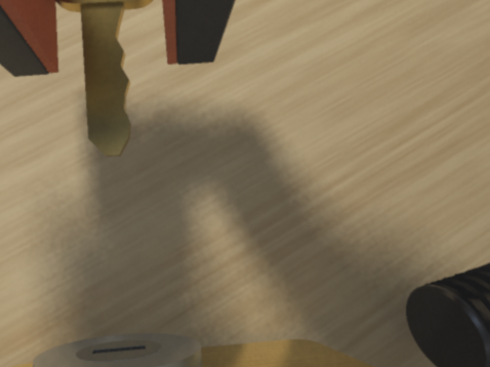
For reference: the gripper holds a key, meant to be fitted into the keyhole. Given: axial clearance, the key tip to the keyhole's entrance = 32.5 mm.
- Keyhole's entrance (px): [119, 349]
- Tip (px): [113, 155]
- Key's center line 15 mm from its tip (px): [108, 66]
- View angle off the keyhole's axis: 78 degrees
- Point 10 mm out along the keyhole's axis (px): [116, 288]
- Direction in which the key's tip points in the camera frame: [0.04, 1.00, 0.08]
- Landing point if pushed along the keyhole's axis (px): [122, 348]

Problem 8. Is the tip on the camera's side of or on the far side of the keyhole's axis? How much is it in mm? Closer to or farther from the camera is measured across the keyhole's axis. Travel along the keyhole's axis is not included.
0.9 mm to the far side

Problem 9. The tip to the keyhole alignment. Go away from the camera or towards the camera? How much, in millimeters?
0.9 mm towards

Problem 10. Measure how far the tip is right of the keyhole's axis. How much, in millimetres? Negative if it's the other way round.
0.6

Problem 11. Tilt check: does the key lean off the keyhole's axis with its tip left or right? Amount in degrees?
0 degrees

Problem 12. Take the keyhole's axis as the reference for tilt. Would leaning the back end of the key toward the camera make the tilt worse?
Yes

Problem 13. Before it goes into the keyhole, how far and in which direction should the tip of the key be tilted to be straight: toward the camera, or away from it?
9° toward the camera

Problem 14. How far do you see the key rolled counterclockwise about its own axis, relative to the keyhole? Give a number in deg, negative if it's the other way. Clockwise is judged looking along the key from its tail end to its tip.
-8

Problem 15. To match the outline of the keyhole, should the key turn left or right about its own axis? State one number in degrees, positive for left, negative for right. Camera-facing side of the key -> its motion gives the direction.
-8
